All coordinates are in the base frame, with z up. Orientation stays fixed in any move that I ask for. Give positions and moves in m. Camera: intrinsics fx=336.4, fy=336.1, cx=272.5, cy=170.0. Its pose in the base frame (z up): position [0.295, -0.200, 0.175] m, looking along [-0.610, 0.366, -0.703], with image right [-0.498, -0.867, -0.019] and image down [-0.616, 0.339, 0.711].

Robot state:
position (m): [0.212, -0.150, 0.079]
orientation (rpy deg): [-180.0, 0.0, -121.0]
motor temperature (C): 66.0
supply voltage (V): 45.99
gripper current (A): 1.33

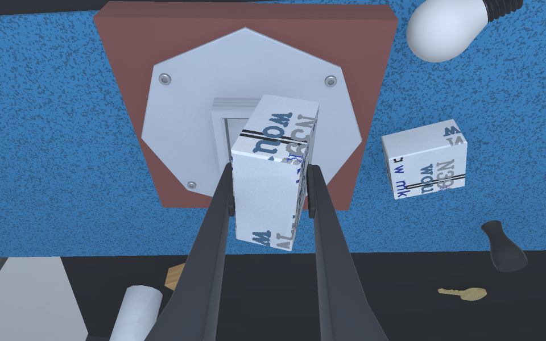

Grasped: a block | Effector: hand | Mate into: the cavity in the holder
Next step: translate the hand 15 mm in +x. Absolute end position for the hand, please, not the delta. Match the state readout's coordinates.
[0.227, -0.150, 0.079]
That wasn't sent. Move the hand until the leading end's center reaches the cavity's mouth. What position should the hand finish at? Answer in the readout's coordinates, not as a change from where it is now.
[0.195, -0.117, 0.054]
